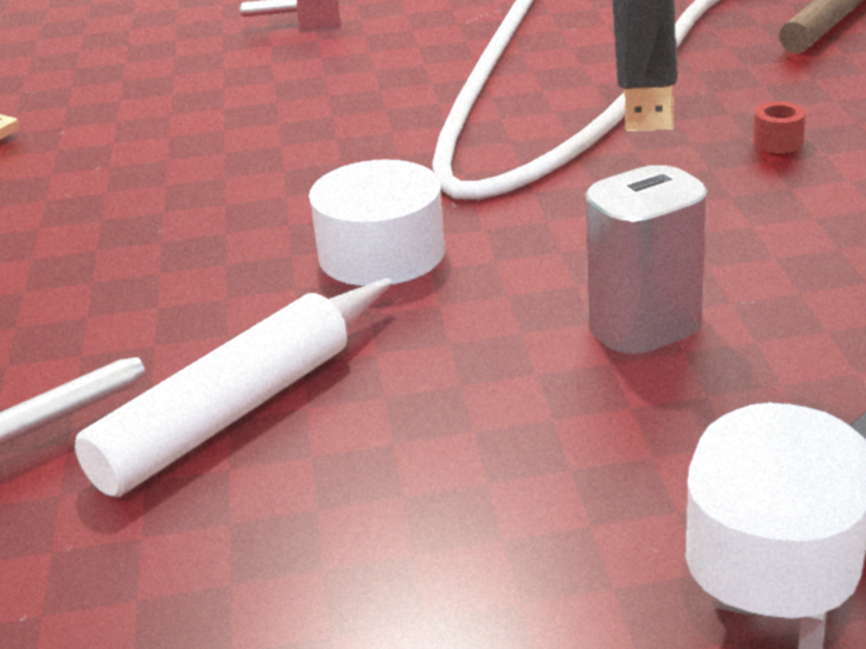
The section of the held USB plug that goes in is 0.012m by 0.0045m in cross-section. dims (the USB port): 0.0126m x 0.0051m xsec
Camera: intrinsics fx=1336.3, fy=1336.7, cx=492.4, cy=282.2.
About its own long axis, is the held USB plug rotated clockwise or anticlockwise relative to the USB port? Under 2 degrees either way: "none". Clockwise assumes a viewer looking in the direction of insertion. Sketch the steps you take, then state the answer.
Across its leading end, its midline runs from (626, 128) to (673, 126)
Matched to the USB port, that would run from (630, 133) to (669, 121)
So it's rolled about 39° clockwise
Answer: clockwise
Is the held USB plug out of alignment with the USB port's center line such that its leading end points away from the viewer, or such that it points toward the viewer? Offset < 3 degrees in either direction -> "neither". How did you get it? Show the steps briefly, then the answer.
Leading end at (650, 127)
10 mm back along its center line: (648, 90)
If it were straight, that would be at (650, 91)
The difference has a component of 1.5 px away from the viewer
At about 1.59 px/mm, that's 1.5 / 1.59 = 0.9 mm
Its top leans asin(0.9 / 10) = 5° that way, so its leading end points toward the viewer
Answer: toward
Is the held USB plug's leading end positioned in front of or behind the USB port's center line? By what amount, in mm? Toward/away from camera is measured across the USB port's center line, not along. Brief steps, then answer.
Leading end at (650, 127), USB port at (649, 182)
Gap along the axis ≈ 15.9 mm
Pushed straight in, it lands at (649, 182)
Its miss has a component of 0.0 px away from the viewer
Scale that way ≈ 1.76 px/mm
Offset = 0.0 / 1.76 = 0.0 mm
Answer: 0.0 mm
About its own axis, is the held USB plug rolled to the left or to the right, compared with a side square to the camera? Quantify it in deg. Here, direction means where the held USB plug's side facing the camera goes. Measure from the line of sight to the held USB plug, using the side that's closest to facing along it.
left, 5 degrees
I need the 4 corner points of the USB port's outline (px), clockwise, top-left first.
(624, 185), (663, 172), (674, 179), (635, 192)
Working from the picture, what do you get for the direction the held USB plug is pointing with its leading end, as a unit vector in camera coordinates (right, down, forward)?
[0.10, 0.90, 0.43]
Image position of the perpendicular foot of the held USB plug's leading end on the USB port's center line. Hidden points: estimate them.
(650, 127)
